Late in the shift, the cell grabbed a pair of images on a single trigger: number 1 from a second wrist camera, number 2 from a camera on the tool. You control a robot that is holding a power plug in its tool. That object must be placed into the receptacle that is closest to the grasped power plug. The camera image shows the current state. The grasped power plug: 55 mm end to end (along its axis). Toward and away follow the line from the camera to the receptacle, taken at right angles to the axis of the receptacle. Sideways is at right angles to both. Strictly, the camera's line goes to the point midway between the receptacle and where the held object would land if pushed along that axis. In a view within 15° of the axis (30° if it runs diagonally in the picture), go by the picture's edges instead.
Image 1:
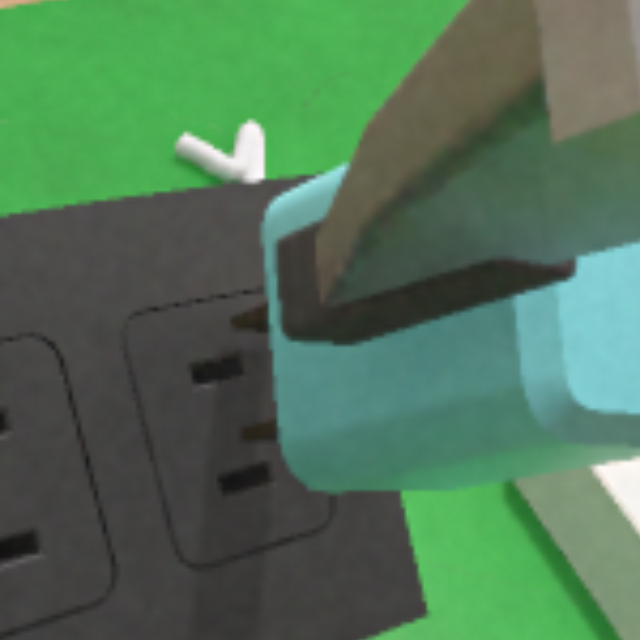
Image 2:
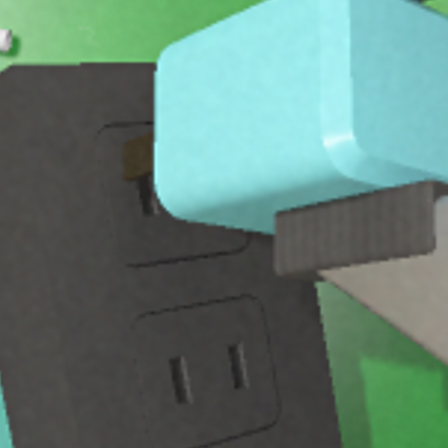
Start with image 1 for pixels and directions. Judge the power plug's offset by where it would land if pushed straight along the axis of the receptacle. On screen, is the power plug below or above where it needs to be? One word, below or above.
above
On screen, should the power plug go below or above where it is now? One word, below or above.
below
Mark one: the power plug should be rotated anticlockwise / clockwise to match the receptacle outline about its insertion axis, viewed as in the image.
anticlockwise
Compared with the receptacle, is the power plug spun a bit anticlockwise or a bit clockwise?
clockwise
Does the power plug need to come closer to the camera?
Yes.
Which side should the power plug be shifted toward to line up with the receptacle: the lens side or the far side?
the lens side
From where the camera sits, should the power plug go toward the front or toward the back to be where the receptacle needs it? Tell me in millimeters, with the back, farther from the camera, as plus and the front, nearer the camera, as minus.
-3.7 mm
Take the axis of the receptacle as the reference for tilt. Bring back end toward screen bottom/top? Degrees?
Toward screen bottom, 2°
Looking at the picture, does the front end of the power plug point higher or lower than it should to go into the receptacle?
lower
